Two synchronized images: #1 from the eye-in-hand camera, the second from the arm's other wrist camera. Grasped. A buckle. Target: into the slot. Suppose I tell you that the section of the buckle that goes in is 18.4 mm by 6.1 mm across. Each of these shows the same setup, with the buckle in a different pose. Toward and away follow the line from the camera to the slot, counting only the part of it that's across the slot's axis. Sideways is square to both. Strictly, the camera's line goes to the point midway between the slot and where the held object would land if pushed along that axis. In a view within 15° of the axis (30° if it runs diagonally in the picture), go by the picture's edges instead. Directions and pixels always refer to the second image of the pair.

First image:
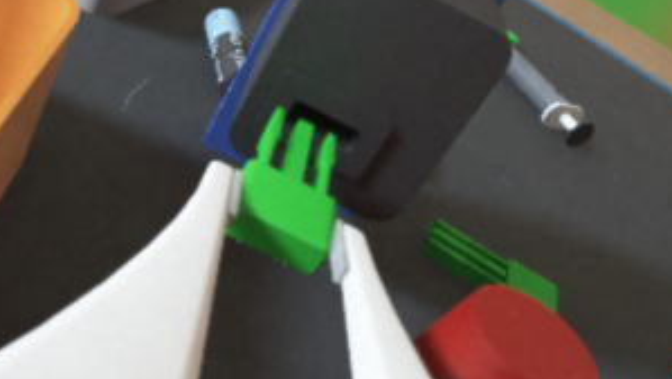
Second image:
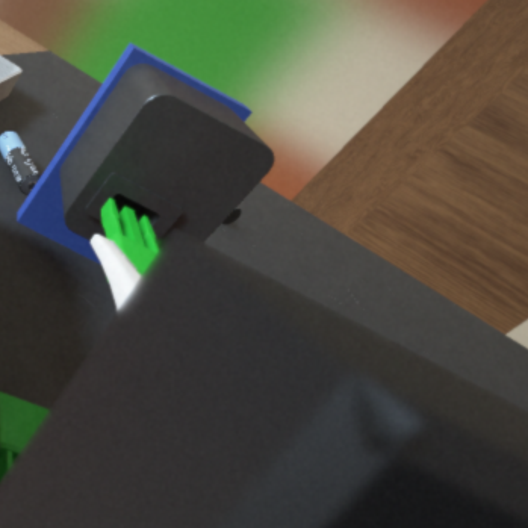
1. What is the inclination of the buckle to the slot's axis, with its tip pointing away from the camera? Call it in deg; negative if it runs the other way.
0

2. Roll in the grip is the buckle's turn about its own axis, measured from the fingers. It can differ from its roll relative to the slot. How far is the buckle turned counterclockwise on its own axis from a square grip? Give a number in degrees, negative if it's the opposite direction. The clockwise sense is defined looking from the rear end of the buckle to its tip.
0

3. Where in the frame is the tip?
(124, 214)

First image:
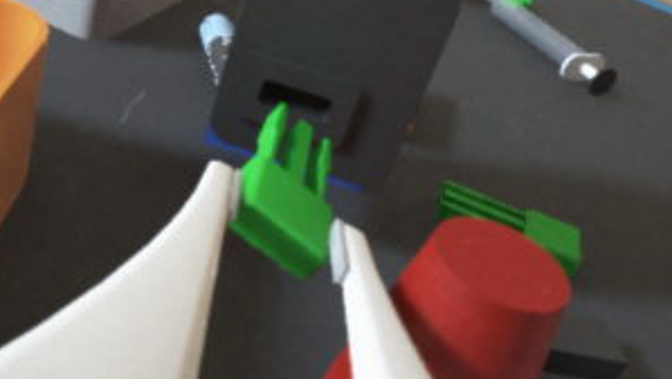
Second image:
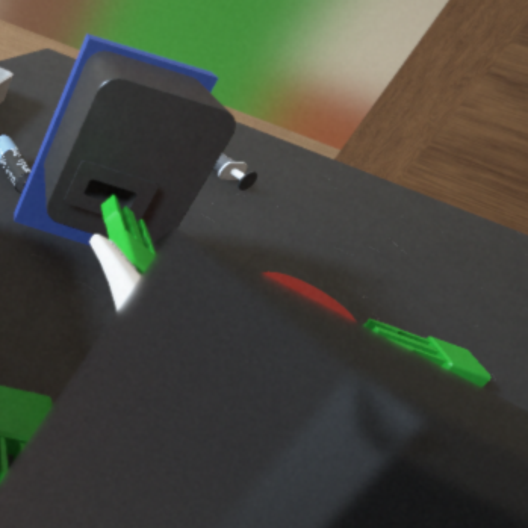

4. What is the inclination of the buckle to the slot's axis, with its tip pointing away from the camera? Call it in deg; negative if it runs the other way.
0

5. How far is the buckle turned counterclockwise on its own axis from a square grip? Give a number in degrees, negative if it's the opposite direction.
-14

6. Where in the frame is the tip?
(122, 213)

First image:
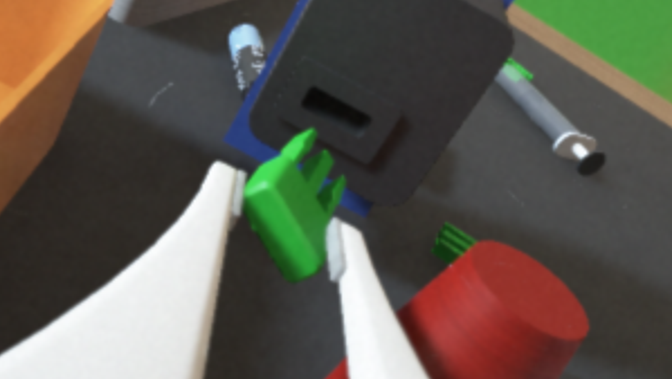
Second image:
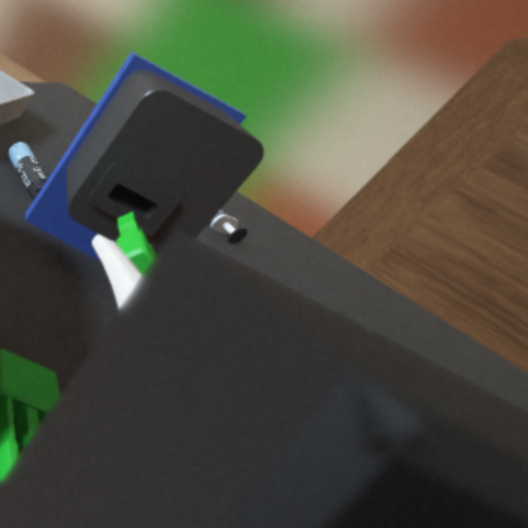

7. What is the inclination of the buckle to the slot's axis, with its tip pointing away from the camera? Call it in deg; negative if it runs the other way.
8

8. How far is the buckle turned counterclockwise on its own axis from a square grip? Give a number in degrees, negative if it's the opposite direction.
-30

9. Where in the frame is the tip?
(135, 233)

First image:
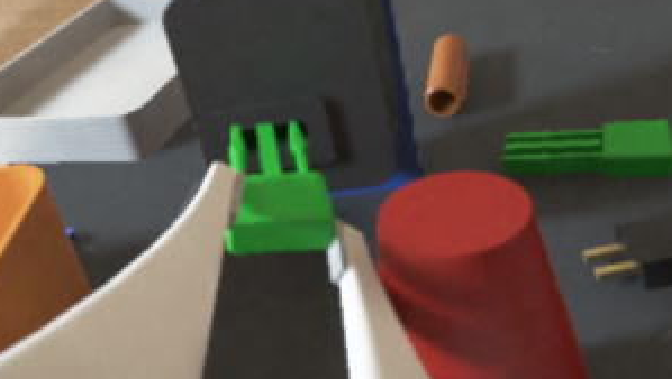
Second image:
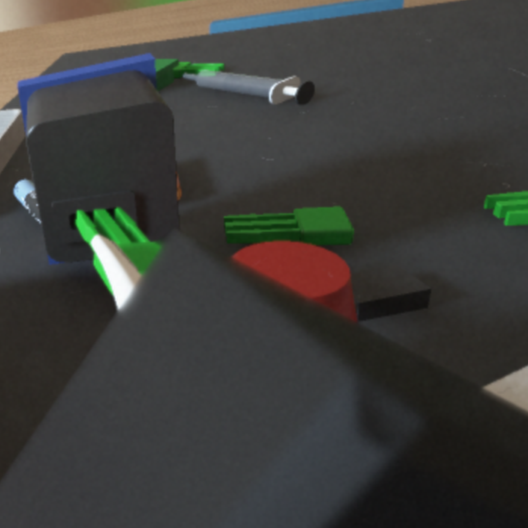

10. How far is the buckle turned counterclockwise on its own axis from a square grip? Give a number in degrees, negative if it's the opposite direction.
29

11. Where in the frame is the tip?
(98, 216)

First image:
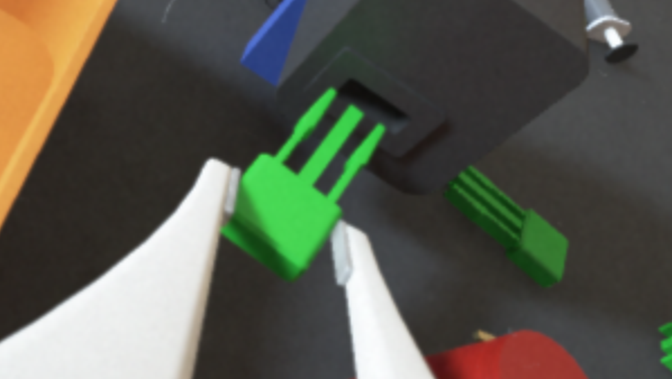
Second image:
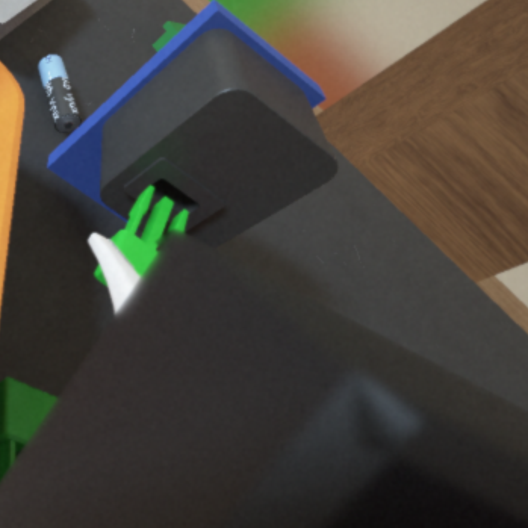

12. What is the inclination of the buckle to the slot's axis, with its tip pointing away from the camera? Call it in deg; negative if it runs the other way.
6

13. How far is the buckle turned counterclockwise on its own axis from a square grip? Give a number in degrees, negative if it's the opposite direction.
0

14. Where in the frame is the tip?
(164, 203)
